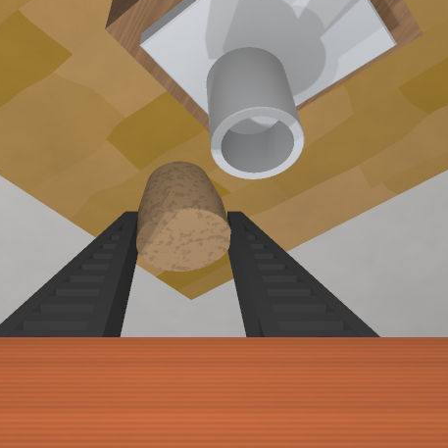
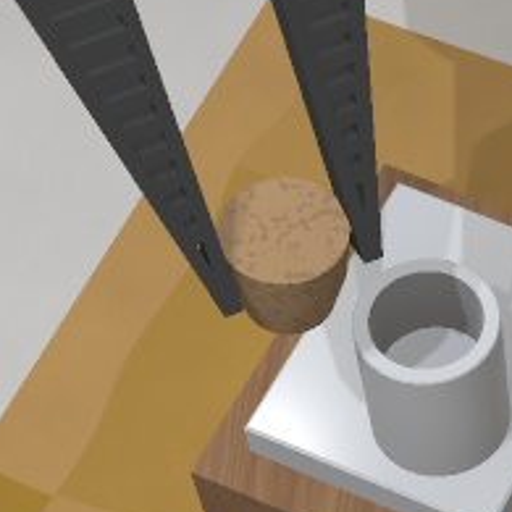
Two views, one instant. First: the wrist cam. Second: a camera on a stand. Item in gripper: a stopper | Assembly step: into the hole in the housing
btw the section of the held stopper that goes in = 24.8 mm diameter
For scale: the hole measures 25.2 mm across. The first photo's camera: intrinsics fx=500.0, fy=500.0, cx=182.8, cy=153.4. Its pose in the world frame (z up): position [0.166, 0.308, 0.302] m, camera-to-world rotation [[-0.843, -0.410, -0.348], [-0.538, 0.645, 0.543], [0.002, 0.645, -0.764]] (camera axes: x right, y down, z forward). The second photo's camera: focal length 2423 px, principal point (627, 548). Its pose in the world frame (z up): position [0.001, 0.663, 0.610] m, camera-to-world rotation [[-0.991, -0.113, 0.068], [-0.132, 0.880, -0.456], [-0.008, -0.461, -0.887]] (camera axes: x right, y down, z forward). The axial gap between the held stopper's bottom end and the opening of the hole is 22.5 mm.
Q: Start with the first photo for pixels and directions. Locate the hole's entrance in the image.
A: (257, 145)
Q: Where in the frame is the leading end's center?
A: (177, 184)
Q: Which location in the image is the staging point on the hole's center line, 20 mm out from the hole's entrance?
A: (264, 186)
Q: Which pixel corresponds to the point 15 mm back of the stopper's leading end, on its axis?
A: (182, 221)
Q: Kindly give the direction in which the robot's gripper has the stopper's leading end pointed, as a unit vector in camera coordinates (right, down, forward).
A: [-0.09, -0.64, 0.76]
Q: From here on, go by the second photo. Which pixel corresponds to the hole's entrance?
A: (426, 319)
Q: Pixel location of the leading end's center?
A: (289, 296)
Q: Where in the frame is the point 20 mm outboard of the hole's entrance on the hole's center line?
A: (418, 267)
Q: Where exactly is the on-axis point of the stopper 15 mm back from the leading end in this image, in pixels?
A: (285, 253)
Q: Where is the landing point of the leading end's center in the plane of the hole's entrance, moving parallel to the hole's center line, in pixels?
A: (303, 354)
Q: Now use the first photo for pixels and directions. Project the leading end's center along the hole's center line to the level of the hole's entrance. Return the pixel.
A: (178, 139)
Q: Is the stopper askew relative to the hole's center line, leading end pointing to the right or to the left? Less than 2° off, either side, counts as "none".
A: Left
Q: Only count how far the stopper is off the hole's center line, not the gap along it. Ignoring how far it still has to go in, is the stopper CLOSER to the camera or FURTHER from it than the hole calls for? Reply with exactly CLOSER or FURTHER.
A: CLOSER
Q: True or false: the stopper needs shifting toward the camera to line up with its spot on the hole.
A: False
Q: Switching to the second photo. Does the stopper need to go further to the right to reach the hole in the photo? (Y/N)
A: Y
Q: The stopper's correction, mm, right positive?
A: 27.3 mm
